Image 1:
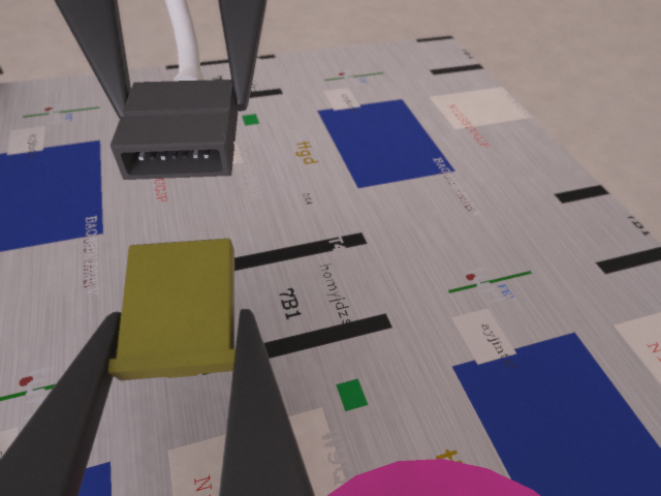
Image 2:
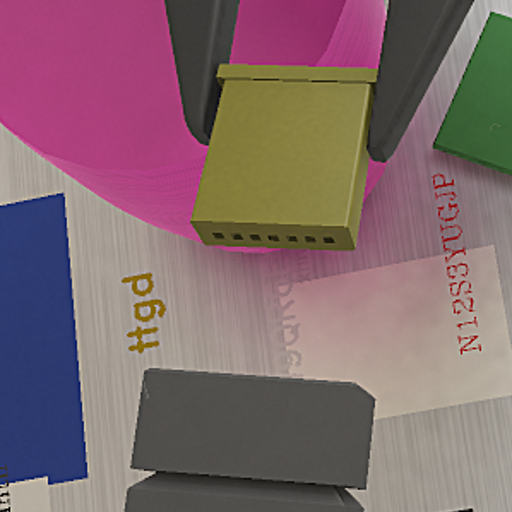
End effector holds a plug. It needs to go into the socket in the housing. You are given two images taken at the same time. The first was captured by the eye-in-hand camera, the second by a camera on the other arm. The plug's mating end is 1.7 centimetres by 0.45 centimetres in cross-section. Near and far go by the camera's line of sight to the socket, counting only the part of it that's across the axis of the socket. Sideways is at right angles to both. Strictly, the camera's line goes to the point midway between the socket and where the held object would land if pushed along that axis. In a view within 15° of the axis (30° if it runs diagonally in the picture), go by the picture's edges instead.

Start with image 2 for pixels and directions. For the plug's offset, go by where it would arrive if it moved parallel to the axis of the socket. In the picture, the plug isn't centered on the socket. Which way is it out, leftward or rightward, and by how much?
Leftward, 0.8 mm

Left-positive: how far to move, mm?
-0.8 mm

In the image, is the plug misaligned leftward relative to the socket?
Yes

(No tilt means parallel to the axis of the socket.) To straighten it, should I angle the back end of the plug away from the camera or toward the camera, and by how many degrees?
Toward the camera, 14 degrees

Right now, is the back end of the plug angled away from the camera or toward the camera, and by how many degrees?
Away from the camera, 14 degrees

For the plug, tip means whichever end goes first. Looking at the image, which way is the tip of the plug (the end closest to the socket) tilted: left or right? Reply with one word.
left

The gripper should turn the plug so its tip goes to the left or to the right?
So the tip goes to the right.

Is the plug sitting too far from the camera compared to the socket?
Yes

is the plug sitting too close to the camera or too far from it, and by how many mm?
too far from the camera, 6.1 mm

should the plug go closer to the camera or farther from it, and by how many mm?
closer to the camera, 6.1 mm
